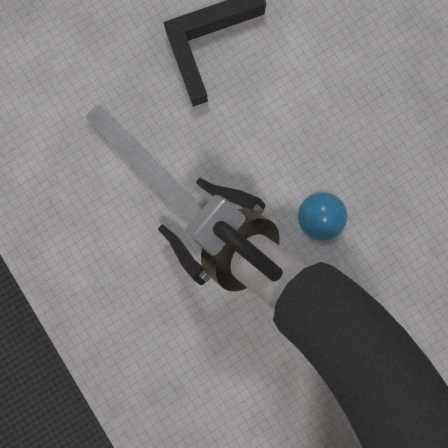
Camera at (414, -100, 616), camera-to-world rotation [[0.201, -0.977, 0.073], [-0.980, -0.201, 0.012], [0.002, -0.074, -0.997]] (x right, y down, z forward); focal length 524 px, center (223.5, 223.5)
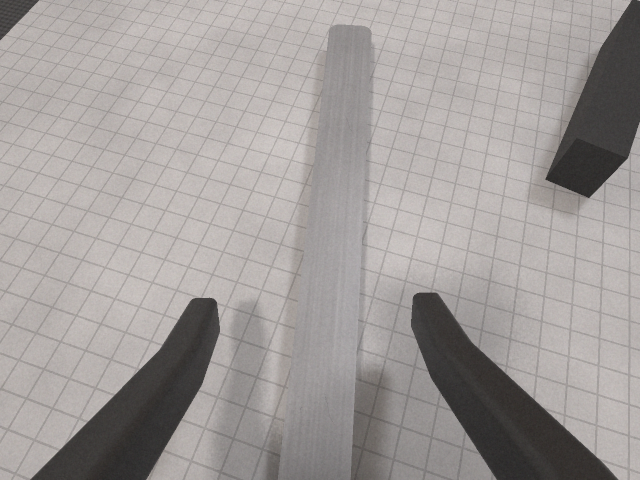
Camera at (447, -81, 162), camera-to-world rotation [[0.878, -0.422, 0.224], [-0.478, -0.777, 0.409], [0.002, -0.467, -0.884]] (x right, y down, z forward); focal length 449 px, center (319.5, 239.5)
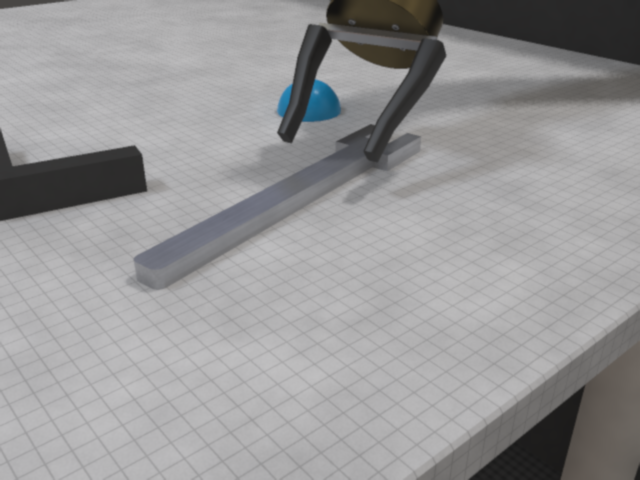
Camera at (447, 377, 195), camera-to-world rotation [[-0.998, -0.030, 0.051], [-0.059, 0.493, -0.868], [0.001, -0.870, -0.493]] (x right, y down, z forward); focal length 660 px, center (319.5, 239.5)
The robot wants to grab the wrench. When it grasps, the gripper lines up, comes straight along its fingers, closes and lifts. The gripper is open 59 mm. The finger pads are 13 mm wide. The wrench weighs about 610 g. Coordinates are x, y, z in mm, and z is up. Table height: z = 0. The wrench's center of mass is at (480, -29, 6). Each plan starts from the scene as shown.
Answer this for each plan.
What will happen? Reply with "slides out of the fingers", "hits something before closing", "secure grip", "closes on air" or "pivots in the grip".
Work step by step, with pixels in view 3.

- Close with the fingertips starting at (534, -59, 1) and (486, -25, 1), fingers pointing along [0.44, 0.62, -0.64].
Open fingertips: (234, 172) and (296, 194)
Their height above the table: 1 mm
Way in: a finger hits the wrench at (325, 171).
Answer: hits something before closing

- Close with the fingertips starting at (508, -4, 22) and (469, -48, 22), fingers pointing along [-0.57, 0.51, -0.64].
Open fingertips: (258, 179) and (323, 154)
Their height above the table: 22 mm
Way in: clear.
Between the pads: nothing. They close 5 mm to the side of it.
Answer: closes on air

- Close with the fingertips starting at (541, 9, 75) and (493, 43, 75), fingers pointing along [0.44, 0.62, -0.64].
Open fingertips: (194, 102) and (269, 124)
Their height above the table: 75 mm
Way in: clear.
Between the pads: nothing. They close 75 mm to the side of it.
Answer: closes on air
